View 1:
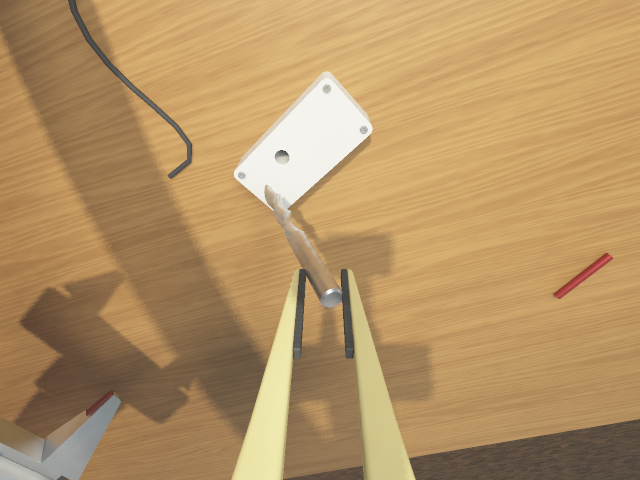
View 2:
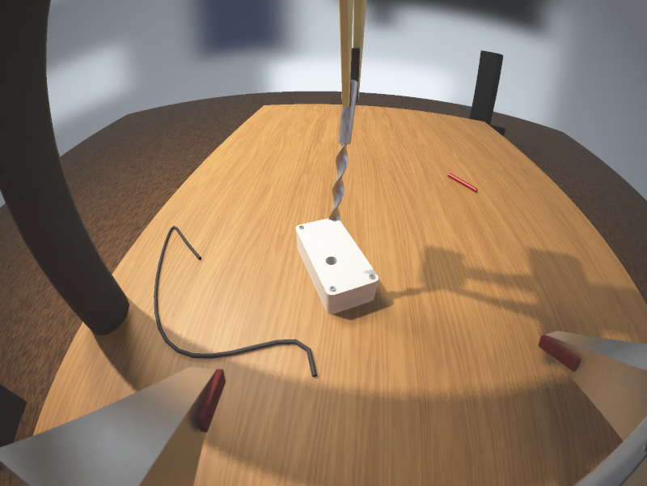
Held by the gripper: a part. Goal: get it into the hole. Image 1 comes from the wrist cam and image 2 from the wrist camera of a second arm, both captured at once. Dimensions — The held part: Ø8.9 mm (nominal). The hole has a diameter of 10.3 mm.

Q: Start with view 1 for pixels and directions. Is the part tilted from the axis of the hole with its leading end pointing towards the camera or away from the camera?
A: away
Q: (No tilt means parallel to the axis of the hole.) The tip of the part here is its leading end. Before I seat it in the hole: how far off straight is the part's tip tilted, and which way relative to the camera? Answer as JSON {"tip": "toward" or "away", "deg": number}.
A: {"tip": "away", "deg": 8}
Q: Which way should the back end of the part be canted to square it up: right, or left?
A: It should be canted left.
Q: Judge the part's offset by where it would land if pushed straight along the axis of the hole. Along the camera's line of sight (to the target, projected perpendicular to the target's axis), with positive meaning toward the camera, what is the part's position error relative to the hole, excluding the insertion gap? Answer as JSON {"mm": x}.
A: {"mm": -4}
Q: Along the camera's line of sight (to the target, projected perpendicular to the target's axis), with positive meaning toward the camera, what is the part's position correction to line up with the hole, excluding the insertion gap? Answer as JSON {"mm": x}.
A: {"mm": 4}
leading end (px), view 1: (269, 190)
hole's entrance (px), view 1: (282, 157)
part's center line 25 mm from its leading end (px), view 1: (280, 209)
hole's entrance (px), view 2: (331, 260)
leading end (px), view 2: (334, 219)
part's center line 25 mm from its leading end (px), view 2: (338, 187)
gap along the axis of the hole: 47 mm
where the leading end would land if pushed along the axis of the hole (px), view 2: (333, 264)
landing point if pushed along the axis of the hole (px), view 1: (277, 161)
